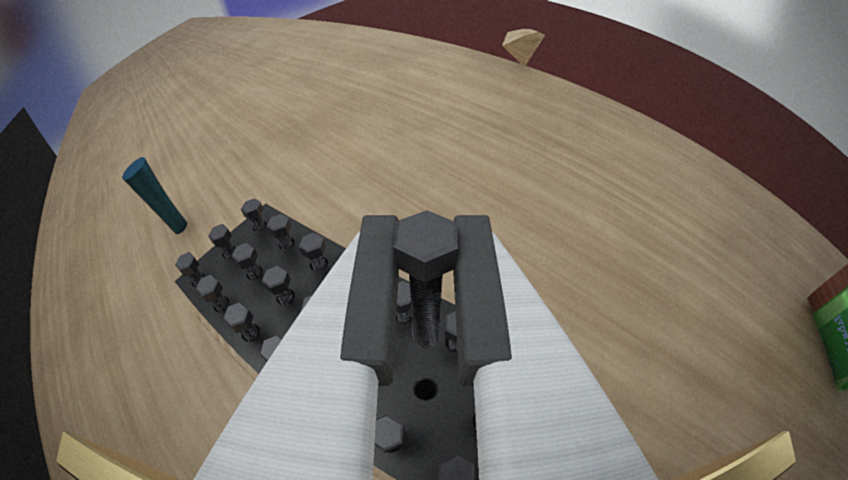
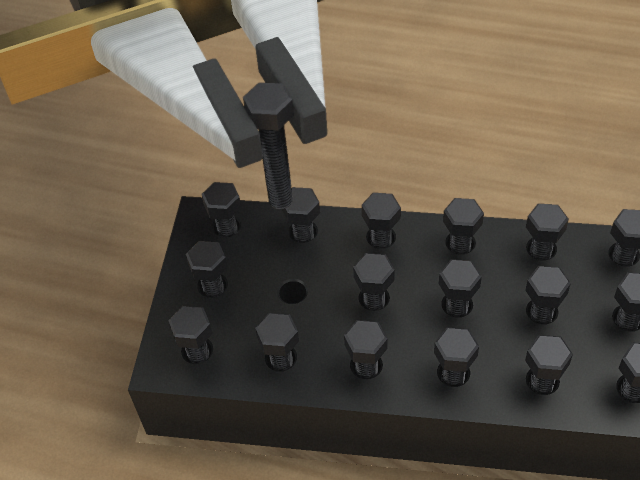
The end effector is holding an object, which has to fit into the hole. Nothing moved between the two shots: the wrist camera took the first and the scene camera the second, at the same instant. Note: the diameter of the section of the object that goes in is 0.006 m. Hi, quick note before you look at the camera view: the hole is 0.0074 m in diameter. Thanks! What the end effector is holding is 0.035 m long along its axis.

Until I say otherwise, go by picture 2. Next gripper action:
It's lined up and straight, so guide it straight in.
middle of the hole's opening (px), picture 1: (425, 388)
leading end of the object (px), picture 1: (425, 337)
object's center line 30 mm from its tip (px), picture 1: (425, 252)
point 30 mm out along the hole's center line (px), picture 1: (425, 353)
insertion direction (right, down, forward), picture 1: [0.00, 0.70, 0.71]
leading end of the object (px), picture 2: (280, 200)
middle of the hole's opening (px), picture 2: (292, 291)
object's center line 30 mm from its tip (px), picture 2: (269, 112)
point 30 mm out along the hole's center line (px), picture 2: (283, 223)
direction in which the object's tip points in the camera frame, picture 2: [0.05, 0.61, 0.79]
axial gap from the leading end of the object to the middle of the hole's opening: 38.9 mm
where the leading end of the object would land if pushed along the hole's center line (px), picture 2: (292, 291)
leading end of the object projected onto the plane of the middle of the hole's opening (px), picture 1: (425, 388)
